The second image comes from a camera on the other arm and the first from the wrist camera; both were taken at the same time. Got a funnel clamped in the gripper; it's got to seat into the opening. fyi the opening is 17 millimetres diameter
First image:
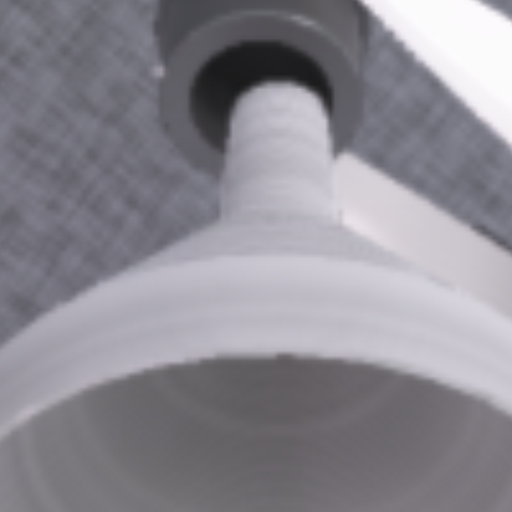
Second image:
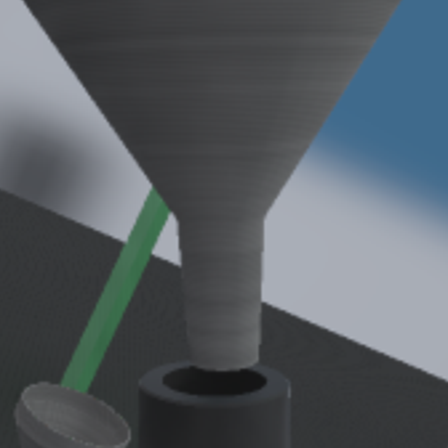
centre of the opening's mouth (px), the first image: (261, 102)
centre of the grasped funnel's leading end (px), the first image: (279, 122)
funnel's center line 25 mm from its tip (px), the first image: (278, 265)
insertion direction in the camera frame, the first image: [0.01, -0.46, 0.89]
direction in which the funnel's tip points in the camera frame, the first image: [0.01, -0.51, 0.86]
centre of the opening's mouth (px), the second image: (214, 379)
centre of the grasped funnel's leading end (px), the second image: (224, 359)
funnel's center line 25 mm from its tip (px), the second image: (220, 204)
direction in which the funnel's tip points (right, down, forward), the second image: [0.03, 0.99, 0.14]
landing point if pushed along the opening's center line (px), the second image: (223, 383)
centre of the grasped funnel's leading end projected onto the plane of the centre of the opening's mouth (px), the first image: (279, 104)

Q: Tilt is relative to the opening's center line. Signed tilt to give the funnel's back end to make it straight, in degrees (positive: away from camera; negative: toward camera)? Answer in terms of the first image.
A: -3.0°

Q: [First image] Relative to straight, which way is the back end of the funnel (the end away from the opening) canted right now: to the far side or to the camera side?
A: Far side

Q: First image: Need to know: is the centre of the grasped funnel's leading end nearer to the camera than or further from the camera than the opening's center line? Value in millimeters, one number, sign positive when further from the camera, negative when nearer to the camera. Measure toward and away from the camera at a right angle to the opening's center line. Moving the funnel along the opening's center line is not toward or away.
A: 0

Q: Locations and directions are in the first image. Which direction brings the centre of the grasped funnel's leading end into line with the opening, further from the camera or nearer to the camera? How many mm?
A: 0 mm

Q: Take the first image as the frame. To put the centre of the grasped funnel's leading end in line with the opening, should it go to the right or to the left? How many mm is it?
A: 2 mm left

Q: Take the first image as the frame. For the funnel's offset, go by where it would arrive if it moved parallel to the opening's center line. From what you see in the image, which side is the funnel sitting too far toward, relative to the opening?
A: The right

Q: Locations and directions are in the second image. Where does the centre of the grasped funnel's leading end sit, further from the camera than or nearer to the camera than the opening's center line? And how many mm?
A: 2 mm nearer

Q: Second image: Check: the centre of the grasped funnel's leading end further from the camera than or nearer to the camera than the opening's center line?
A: nearer

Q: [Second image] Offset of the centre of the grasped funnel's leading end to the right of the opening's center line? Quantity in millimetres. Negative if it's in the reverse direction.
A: +1

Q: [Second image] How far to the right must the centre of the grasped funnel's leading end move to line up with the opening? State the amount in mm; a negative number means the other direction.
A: -1

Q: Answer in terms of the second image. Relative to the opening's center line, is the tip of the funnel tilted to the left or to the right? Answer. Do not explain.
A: right
